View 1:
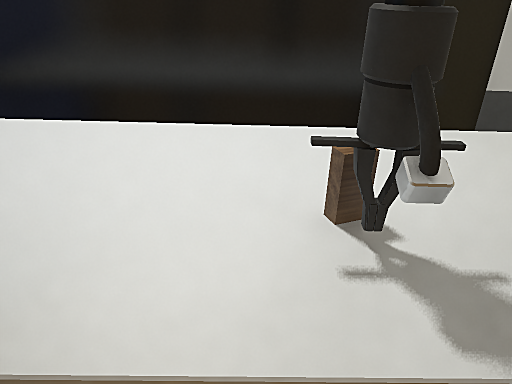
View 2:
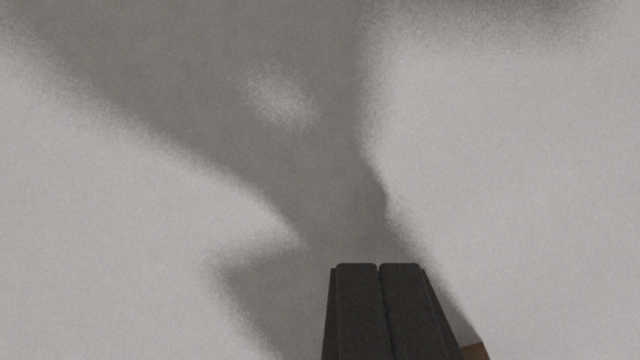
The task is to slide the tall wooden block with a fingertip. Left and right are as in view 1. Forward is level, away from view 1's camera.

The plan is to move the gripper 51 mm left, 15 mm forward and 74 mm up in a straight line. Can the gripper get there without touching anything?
Yes.
